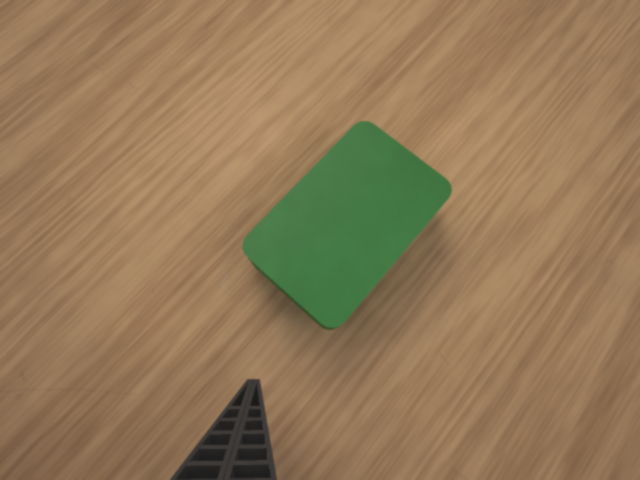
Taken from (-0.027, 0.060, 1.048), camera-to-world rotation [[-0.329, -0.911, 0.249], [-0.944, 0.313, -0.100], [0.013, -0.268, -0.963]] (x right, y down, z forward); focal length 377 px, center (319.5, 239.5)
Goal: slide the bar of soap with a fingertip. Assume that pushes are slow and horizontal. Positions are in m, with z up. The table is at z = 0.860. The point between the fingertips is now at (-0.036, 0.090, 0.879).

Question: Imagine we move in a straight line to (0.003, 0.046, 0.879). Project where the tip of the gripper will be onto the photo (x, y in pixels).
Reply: (321, 270)

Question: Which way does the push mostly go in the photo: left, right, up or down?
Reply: up

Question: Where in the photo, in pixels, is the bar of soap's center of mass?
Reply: (347, 225)

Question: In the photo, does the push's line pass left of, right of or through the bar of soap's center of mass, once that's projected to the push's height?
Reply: Through it

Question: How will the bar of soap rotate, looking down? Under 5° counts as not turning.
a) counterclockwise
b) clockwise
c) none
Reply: c

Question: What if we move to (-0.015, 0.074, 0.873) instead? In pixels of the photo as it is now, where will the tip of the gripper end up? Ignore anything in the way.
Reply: (276, 330)

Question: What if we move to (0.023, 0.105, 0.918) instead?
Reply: (146, 251)
